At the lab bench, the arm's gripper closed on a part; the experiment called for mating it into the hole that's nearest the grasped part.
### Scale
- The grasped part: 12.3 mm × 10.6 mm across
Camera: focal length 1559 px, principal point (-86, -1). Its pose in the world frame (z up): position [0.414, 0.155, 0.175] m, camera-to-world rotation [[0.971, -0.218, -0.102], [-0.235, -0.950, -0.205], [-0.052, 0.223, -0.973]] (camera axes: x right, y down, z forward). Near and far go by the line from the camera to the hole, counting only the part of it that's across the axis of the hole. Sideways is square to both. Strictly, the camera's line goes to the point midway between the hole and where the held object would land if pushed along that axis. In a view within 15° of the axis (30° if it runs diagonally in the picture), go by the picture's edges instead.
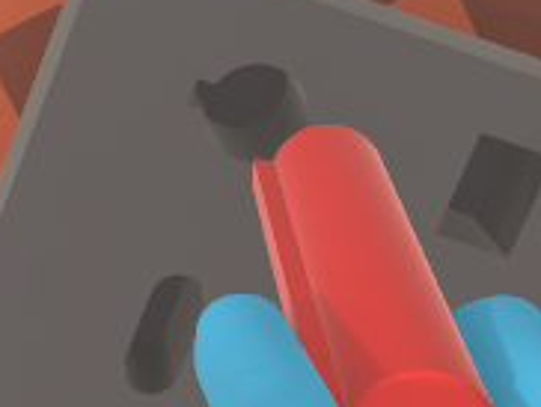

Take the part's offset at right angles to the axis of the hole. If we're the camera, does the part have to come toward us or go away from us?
toward us
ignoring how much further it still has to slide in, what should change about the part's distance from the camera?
make it closer
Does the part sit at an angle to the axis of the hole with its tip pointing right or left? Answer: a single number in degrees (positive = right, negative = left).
+5
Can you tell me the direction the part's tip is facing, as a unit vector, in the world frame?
[0.07, 0.07, -1.00]
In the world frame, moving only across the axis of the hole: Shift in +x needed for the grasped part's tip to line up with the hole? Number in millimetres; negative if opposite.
-3.9
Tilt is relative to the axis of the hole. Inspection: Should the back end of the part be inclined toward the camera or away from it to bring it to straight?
The back end should be inclined 3° toward the camera.
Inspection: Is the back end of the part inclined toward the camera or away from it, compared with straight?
The back end is inclined 3° away from the camera.
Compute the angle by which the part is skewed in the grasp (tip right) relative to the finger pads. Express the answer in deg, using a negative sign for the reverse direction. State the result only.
+5
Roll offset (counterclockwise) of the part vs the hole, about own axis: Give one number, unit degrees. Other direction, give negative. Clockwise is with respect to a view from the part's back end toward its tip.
+19
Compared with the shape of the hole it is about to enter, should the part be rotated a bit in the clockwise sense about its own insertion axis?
Yes
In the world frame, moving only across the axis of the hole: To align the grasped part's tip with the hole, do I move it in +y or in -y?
+y
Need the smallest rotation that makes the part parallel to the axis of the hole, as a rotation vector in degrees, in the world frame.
[-4, 4, 0]
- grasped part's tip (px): (326, 173)
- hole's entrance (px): (256, 113)
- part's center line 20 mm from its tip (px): (360, 270)
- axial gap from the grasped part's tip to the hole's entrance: 15.4 mm
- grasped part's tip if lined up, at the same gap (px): (282, 160)
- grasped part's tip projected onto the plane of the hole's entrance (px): (296, 125)
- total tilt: 6°
